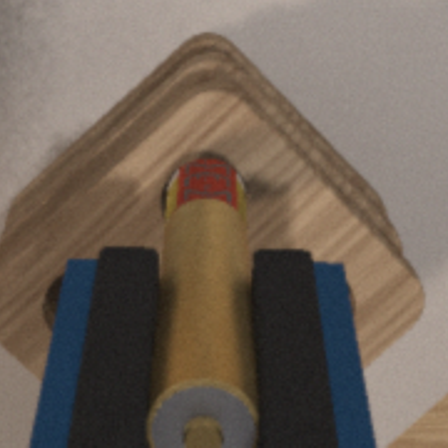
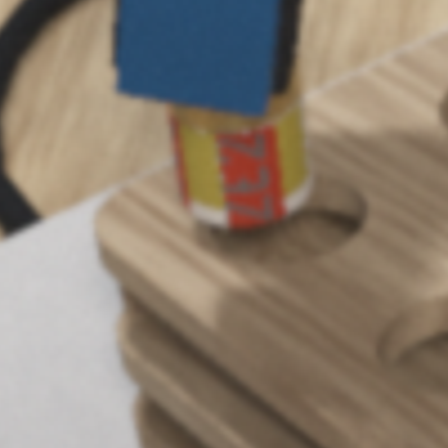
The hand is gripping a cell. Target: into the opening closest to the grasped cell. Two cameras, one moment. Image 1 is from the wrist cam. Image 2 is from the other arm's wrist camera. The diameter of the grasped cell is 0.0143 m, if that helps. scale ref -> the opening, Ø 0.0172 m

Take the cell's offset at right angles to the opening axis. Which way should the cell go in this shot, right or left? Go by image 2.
It should go right.
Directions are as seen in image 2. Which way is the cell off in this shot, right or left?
It's off to the left.
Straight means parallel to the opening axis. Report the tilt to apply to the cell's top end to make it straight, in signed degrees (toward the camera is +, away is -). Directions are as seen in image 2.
-4°
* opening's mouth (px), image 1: (205, 201)
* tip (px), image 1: (206, 193)
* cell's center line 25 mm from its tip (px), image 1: (205, 288)
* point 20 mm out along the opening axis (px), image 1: (211, 268)
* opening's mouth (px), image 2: (288, 217)
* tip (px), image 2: (246, 187)
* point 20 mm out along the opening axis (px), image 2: (262, 57)
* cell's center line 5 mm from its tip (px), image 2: (241, 149)
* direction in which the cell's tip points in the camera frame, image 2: [0.09, 0.76, 0.65]
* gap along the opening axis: 4 mm
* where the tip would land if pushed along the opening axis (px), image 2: (251, 218)
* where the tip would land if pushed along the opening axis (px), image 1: (205, 181)
